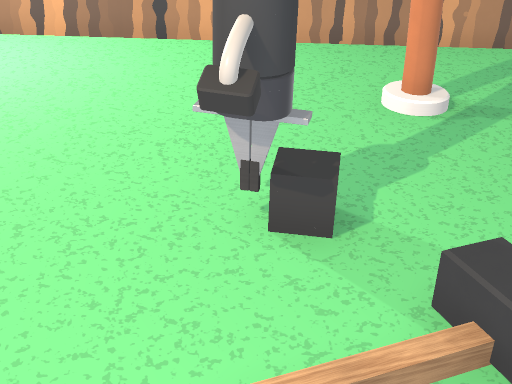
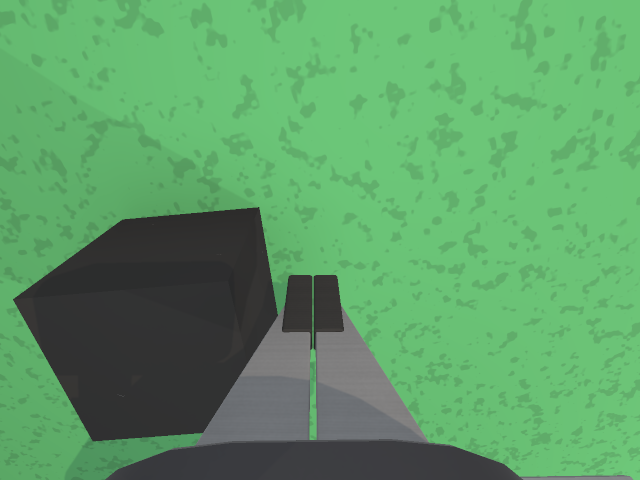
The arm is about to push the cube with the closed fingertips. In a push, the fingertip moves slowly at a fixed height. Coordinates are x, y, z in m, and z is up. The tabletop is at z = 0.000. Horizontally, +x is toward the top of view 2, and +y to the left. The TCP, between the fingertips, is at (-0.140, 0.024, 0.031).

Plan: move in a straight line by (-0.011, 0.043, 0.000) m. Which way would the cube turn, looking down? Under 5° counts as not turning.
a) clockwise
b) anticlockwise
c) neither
c
